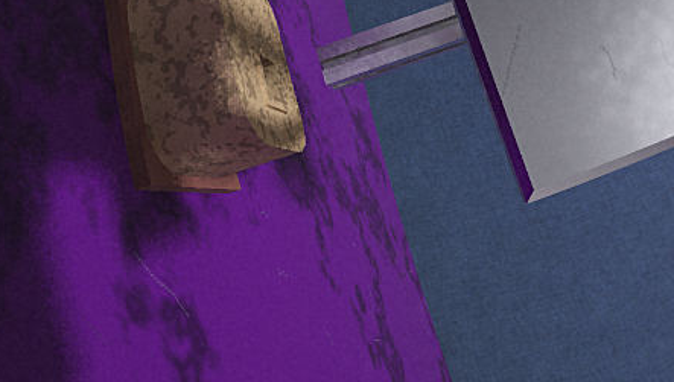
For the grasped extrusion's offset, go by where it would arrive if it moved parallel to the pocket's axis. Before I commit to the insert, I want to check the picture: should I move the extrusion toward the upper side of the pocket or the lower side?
Move it toward the upper side in the picture.
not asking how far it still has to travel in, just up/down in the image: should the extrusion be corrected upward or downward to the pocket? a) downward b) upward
b
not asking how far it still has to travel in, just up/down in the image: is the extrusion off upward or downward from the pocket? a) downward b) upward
a
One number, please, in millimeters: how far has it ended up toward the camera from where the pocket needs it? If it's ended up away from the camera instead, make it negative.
-10.4 mm
